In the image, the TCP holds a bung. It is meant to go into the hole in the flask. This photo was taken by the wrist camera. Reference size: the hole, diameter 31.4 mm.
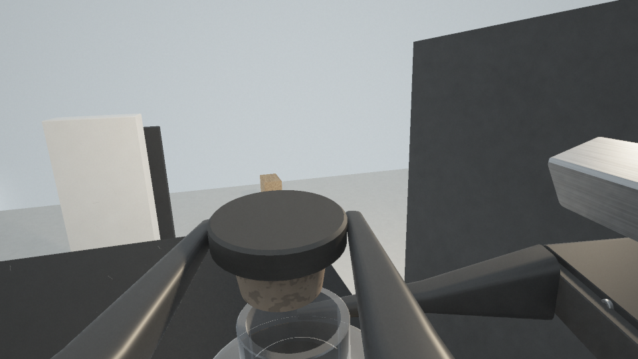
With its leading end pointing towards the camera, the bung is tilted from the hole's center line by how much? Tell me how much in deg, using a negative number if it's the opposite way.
-2
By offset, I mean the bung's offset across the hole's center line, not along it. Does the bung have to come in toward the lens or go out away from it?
in
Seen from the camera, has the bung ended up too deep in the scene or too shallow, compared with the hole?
Too deep
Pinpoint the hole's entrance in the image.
(293, 316)
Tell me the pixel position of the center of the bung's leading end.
(281, 284)
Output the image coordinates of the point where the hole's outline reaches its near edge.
(296, 353)
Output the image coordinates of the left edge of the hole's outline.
(245, 322)
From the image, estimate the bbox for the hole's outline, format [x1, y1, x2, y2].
[245, 288, 340, 353]
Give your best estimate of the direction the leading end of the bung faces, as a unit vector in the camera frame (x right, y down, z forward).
[0.01, 0.94, 0.35]
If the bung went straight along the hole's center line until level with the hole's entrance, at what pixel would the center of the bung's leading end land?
(283, 308)
